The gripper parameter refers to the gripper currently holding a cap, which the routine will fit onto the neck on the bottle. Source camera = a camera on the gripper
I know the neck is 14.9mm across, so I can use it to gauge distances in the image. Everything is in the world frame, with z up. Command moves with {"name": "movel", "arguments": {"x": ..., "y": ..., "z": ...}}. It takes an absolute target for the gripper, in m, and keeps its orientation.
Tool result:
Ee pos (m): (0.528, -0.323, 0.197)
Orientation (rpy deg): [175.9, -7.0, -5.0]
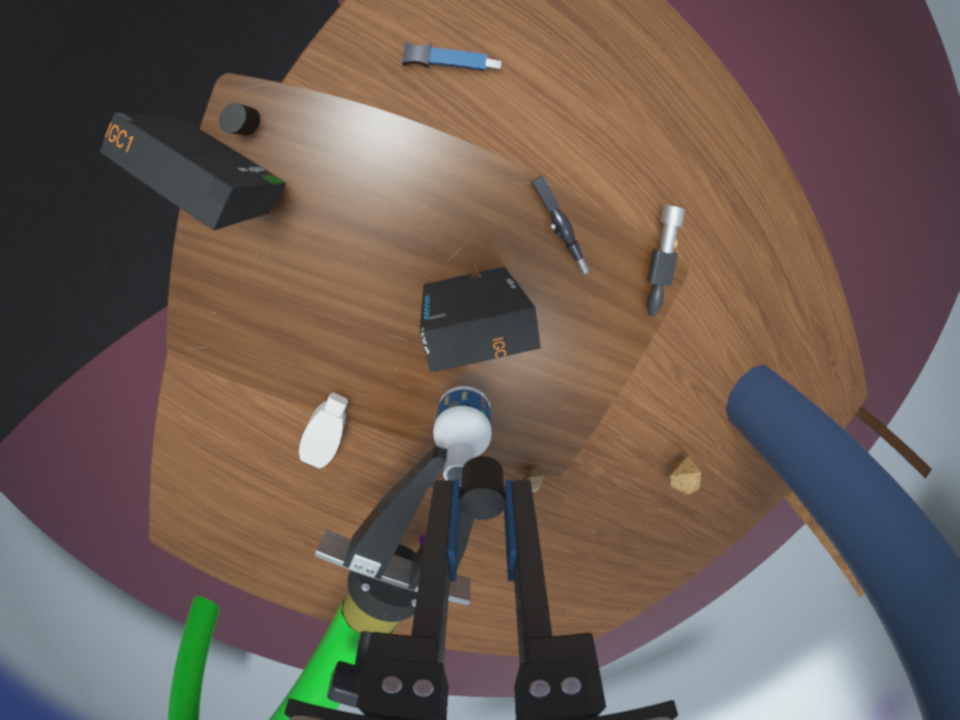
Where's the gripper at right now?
(0.528, -0.323, 0.197)
